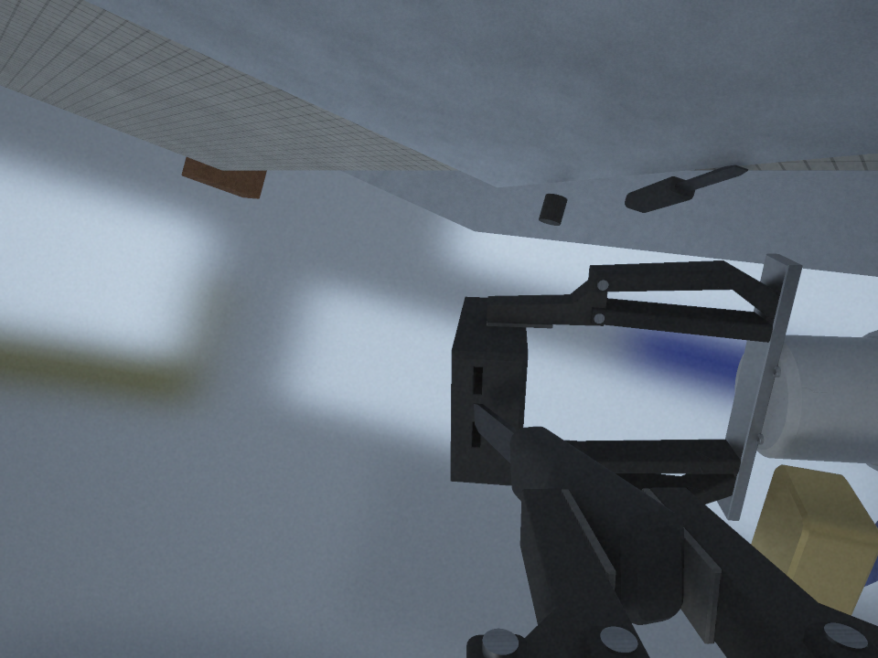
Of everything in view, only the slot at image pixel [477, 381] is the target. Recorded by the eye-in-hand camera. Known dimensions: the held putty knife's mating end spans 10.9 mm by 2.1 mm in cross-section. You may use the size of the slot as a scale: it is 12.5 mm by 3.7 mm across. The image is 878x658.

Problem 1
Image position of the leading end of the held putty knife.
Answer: (475, 413)

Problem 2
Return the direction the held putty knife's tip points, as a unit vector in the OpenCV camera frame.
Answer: [-0.20, -0.08, 0.98]

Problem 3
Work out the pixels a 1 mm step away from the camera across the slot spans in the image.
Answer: 2.2

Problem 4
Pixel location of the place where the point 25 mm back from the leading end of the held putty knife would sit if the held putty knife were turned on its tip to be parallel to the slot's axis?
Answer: (471, 449)

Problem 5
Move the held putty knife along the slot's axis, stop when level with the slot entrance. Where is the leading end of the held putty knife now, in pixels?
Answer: (476, 401)

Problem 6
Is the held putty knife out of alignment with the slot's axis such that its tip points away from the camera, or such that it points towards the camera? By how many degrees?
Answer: 19° away

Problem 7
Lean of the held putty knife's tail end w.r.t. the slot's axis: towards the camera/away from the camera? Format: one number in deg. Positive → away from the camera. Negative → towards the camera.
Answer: -19

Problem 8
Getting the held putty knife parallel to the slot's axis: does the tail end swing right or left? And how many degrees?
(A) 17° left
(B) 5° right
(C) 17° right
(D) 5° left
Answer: A

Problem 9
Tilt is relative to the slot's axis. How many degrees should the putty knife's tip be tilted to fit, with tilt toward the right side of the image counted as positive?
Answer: 17°

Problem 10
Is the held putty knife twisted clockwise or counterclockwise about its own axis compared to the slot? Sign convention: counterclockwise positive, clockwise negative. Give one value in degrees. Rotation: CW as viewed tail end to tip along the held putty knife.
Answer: +2

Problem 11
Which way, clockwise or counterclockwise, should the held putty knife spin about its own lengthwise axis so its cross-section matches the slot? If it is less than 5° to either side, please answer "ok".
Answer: ok

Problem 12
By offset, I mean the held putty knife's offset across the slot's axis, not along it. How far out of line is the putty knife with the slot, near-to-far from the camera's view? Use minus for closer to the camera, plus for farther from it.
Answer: +9 mm

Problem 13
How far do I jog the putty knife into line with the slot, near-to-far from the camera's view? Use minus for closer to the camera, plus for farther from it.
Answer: -9 mm

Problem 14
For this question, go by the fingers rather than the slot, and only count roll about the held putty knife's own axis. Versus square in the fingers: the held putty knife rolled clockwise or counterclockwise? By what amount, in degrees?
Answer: 3° counterclockwise

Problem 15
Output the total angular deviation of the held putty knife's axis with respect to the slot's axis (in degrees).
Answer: 25

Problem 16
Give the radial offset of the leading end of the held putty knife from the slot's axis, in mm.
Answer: 9
